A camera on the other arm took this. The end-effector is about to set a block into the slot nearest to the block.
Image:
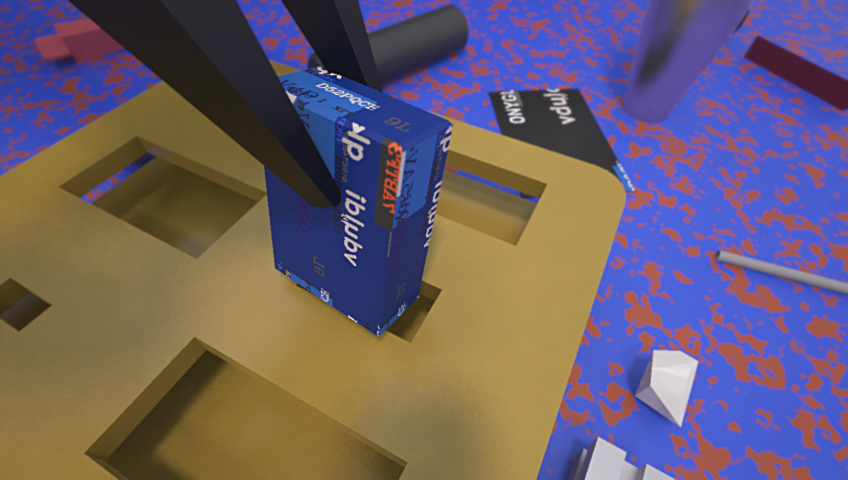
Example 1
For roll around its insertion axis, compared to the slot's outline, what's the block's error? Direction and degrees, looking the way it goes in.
Clockwise 6°

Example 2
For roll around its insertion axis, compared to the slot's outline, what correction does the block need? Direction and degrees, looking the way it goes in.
Counterclockwise 6°

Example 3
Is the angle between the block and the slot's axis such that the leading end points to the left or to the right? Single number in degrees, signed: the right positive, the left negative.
-11

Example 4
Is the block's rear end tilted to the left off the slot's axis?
No

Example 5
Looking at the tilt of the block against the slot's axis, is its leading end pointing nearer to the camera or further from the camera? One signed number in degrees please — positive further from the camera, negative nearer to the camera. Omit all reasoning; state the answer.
-9

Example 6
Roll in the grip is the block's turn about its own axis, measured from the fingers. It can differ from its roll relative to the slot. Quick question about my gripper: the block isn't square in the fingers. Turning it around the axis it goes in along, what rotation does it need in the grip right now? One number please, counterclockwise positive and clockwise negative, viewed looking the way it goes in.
16°

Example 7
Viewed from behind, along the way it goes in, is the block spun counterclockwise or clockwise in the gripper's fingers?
clockwise

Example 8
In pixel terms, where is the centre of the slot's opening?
[369, 287]

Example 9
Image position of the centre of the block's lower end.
[346, 285]

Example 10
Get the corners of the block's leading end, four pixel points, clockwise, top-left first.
[280, 270], [320, 243], [413, 299], [377, 335]

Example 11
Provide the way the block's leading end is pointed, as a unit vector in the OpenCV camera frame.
[-0.15, 0.76, 0.63]

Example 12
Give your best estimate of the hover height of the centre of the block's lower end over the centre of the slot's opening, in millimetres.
2.1 mm

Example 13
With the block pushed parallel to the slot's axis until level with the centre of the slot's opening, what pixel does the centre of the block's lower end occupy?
[347, 289]

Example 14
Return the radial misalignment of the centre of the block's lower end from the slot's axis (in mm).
6.1 mm
